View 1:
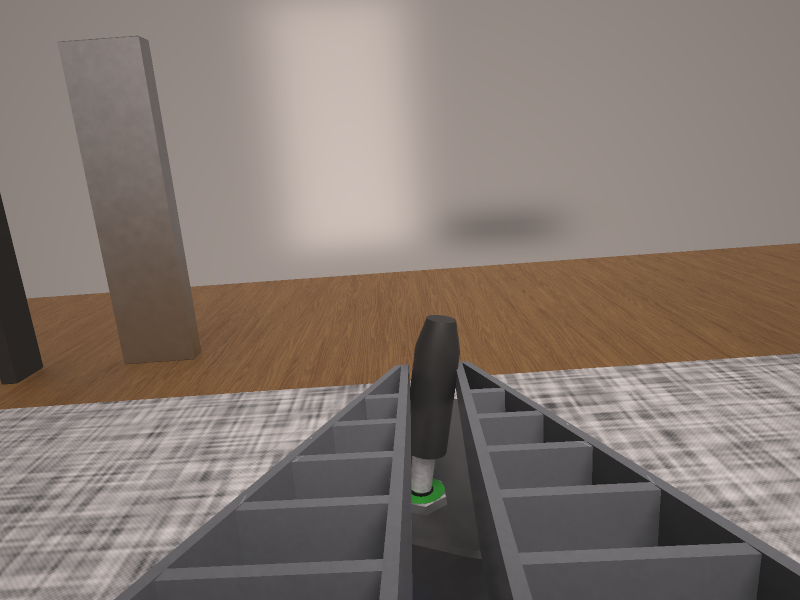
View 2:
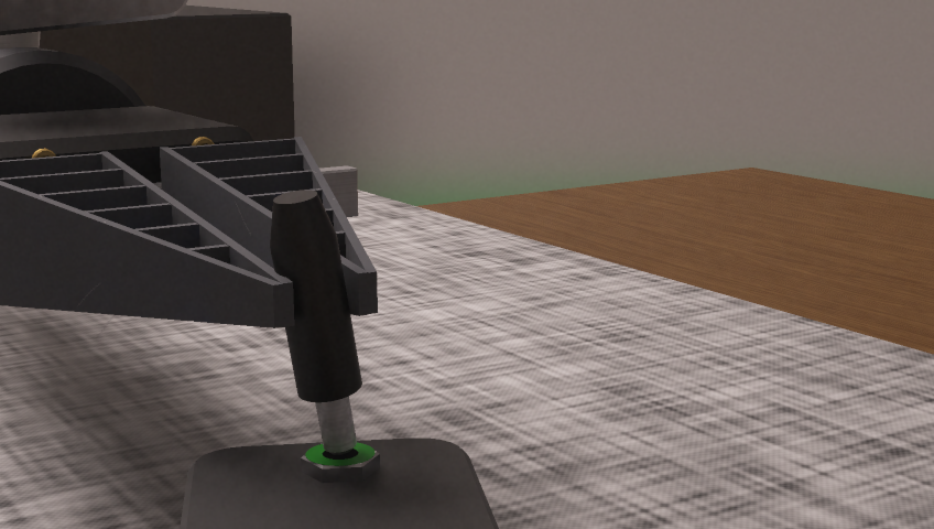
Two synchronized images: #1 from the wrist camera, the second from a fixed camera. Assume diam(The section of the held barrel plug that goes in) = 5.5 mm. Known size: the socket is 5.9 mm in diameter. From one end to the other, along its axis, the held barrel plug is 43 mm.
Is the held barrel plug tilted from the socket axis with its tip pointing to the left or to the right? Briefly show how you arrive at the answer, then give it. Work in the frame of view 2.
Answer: Tip at (341, 449)
30 mm back along its center line: (310, 277)
If it were straight, that would be at (336, 269)
The difference has a component of 26.8 px to the left
At about 6.39 px/mm, that's 26.8 / 6.39 = 4.2 mm
Its upper end leans asin(4.2 / 30) = 8° that way, so its tip points to the right
Answer: right
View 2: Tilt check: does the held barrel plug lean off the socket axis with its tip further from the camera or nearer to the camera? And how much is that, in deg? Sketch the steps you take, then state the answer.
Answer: If it were straight, the held barrel plug would be seen about 70° from end-on
It's seen about 64° from end-on
Its upper end leans 70 - 64 = 6° nearer to the camera, so its tip points further from the camera
Answer: further, 6°
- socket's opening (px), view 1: (421, 489)
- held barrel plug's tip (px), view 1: (419, 489)
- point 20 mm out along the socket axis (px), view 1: (416, 415)
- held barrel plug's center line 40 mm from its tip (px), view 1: (439, 332)
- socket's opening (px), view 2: (340, 453)
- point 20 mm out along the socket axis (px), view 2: (337, 334)
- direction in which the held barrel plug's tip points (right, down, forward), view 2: [0.13, 0.93, 0.33]
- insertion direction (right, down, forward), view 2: [0.00, 0.98, 0.21]
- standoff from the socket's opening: 0.5 mm
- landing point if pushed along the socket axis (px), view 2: (341, 452)
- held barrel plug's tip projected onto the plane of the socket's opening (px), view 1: (420, 491)
